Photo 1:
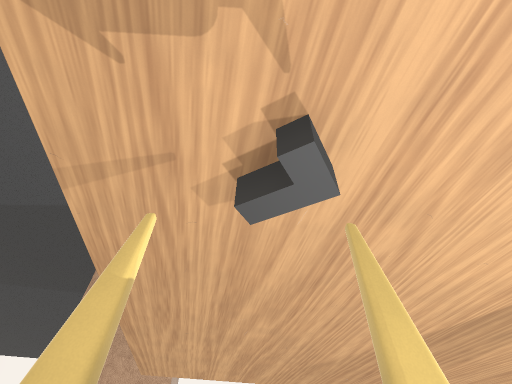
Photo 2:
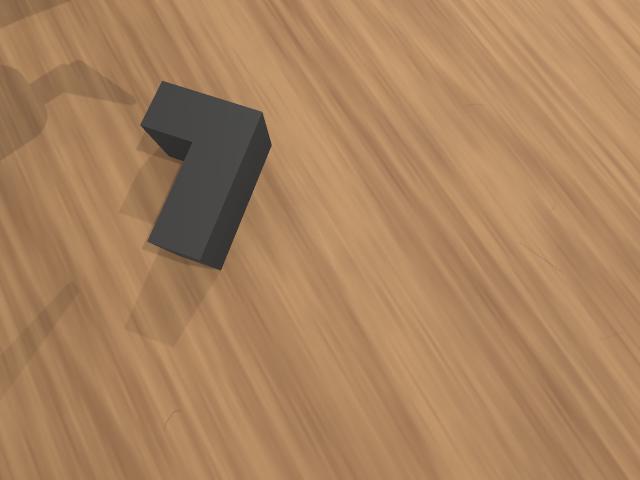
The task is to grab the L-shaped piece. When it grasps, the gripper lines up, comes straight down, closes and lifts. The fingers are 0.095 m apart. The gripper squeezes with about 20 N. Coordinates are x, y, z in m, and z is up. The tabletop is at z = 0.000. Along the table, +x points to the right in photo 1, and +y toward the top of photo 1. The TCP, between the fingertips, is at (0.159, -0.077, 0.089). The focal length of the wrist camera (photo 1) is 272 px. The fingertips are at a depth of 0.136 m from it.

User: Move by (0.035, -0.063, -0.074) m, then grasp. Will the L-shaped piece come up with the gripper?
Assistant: No.

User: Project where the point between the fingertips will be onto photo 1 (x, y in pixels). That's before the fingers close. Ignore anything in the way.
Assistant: (296, 201)

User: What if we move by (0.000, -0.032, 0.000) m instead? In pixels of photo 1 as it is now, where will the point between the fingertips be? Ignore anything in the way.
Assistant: (251, 256)

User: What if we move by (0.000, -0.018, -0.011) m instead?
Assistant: (252, 225)

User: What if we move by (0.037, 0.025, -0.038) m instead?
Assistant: (323, 136)

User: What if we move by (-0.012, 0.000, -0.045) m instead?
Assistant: (234, 164)
